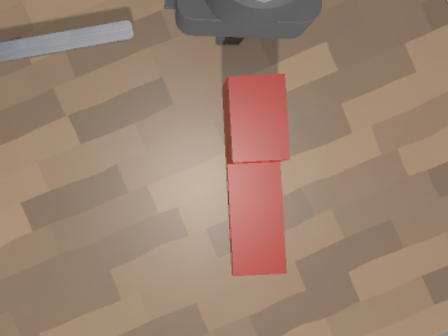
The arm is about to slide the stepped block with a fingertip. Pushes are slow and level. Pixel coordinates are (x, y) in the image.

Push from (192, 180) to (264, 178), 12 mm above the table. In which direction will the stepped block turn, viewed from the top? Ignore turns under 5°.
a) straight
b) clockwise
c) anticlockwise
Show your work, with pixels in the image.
In the image, it goes mostly right.
The center of mass is at (254, 144).
The push's line passes below the center of mass.
Pushing right, below the center of mass, turns it counterclockwise.
Answer: c
